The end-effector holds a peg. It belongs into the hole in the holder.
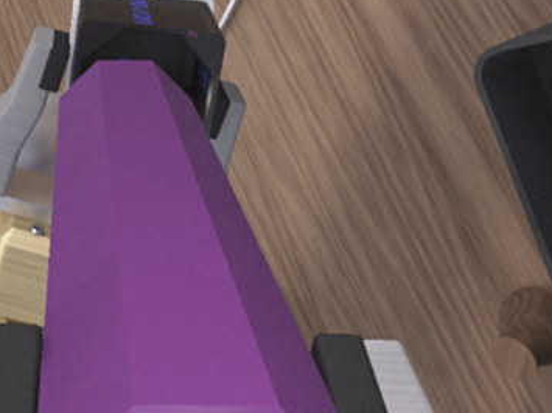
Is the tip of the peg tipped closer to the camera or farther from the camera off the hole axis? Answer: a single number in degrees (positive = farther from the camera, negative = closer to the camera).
+8

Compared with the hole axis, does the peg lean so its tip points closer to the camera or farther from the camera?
Farther

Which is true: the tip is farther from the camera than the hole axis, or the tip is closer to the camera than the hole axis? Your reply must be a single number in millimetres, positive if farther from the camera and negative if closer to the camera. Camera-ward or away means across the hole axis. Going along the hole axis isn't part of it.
+1.2

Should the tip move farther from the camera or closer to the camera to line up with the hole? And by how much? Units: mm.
1.2 mm closer

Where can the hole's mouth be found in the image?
[144, 93]

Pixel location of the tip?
[124, 121]

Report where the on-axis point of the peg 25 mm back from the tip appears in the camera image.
[130, 158]

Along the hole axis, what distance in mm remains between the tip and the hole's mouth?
13.4 mm

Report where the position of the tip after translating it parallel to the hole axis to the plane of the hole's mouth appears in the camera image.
[121, 99]

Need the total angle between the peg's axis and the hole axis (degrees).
8
